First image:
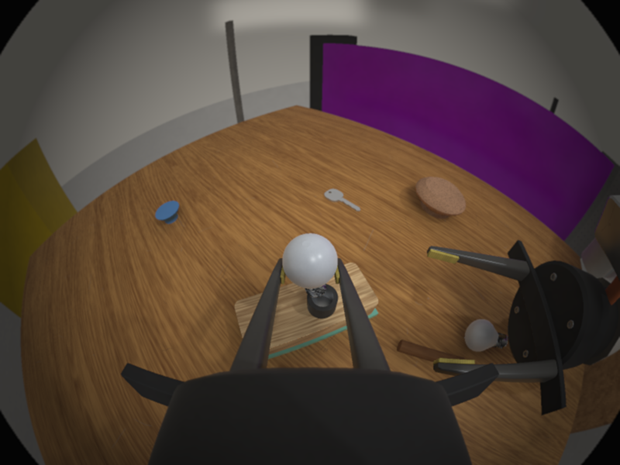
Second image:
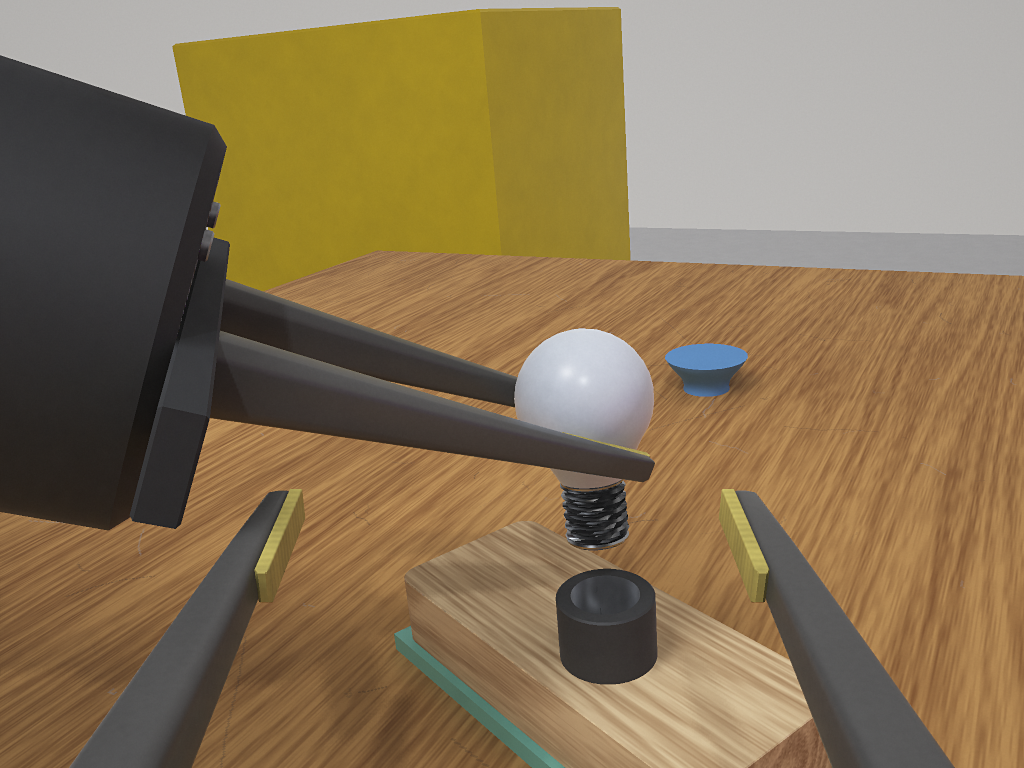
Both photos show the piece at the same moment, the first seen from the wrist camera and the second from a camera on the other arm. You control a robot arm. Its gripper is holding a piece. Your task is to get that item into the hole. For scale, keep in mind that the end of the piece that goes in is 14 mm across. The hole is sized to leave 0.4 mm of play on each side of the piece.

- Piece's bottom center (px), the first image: (315, 288)
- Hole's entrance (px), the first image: (322, 296)
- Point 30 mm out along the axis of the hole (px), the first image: (325, 273)
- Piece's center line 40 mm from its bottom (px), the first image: (307, 250)
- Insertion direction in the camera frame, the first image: [0.00, 0.67, 0.74]
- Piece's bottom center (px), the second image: (598, 538)
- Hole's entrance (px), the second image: (605, 594)
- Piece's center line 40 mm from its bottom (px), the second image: (579, 356)
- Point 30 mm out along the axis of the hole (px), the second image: (598, 467)
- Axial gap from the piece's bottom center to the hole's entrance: 11 mm
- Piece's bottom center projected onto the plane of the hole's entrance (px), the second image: (600, 582)
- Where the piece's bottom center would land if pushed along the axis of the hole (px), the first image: (315, 295)
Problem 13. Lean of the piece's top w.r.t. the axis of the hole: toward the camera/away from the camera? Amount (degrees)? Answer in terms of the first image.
Toward, 1°
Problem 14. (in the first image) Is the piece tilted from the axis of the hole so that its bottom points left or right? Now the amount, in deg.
Right, 7°
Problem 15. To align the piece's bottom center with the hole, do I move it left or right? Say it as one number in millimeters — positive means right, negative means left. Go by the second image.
+1
